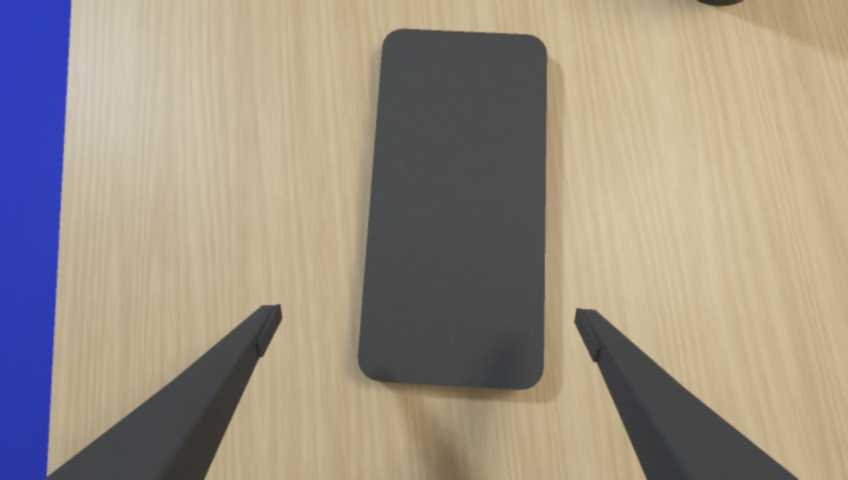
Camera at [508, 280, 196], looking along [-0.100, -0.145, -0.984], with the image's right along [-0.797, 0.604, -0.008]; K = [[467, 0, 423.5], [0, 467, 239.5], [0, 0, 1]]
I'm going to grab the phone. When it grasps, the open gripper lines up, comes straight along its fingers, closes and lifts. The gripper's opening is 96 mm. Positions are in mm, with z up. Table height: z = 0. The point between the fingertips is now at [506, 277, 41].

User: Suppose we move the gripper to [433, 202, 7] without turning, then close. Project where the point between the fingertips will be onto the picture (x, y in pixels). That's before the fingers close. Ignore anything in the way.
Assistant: [457, 74]

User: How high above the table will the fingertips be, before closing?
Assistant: 7 mm

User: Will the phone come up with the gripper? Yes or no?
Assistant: Yes
